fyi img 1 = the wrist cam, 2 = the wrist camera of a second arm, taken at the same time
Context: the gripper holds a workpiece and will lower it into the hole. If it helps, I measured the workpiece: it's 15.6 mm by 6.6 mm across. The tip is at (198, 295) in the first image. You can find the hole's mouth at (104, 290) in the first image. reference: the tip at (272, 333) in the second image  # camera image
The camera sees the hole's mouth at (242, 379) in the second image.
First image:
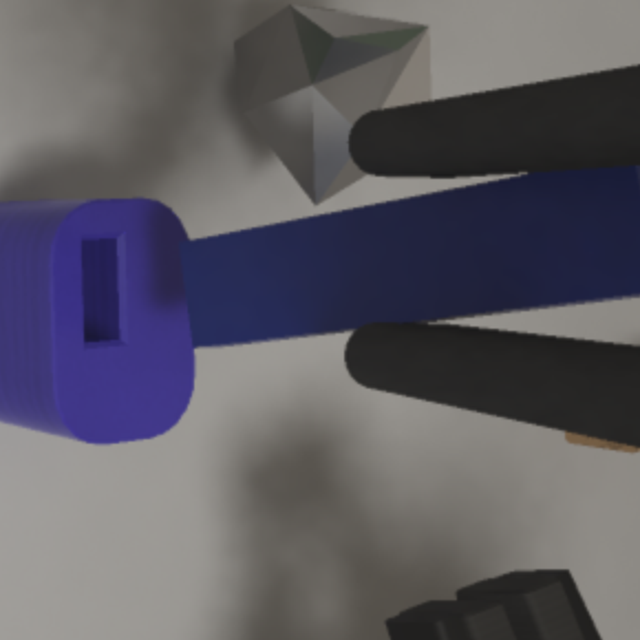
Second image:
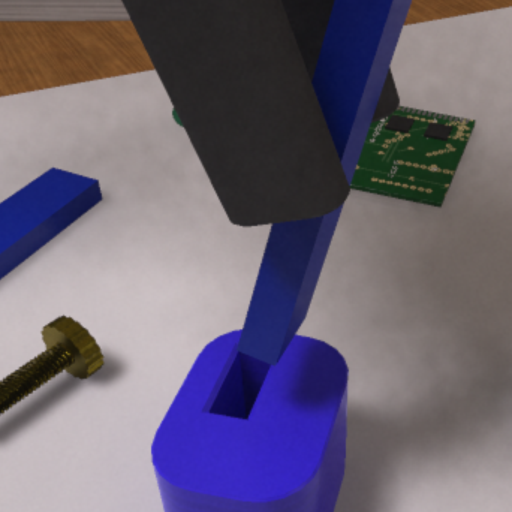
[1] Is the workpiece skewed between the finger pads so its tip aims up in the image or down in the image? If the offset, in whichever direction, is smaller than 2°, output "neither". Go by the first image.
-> down
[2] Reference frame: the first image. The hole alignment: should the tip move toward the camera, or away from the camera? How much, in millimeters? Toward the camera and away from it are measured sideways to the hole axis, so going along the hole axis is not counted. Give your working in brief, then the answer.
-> The first image: tip at (198, 295), hole at (104, 290)
The second image: tip at (272, 333), hole at (242, 379)
Let g be the gap along the axis, d the offset away from the first image's camera, and s the offset downward in the first image
s ≈ -0.3 mm
In the first image it looks 13.3 mm out along the axis: 0.65 g + 0.76 d = 13.3
In the second image it looks 7.1 mm out along the axis: 0.69 g - 0.36 d - 0.63 s = 7.1
Solving: g = 13.2 mm, d = 6.2 mm
Final answer: 6.2 mm toward
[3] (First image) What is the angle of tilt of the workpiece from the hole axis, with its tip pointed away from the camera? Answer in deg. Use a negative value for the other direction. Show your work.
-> If it were straight, the workpiece would be seen about 44° from end-on
It's seen about 57° from end-on
Its back end leans 57 - 44 = 13° away from the camera, so its tip points toward the camera
Final answer: -13
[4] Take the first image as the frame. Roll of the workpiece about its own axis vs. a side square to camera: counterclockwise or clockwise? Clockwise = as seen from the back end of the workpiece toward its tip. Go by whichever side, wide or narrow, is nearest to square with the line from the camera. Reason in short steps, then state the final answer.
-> Across its tip, its midline runs from (191, 243) to (206, 347)
Square to the camera, that would run from (188, 243) to (209, 347)
So it's rolled about 6° clockwise
Final answer: clockwise
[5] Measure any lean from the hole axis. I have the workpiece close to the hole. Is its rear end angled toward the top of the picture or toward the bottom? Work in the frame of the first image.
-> Top
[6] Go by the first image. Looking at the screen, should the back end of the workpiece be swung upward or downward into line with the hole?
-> downward
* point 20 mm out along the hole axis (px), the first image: (199, 297)
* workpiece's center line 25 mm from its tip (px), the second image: (313, 203)
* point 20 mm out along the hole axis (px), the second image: (234, 294)
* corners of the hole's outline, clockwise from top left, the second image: (238, 346), (274, 352), (247, 416), (207, 409)
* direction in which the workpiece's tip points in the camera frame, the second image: [-0.34, 0.78, 0.53]
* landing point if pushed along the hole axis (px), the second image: (276, 387)
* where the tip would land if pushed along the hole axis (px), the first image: (136, 290)
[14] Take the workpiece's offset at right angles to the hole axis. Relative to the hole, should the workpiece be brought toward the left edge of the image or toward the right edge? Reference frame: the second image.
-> It should be brought toward the left edge.
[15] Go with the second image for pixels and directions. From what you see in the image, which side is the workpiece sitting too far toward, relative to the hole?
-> The right
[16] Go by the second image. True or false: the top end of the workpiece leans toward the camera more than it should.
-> False
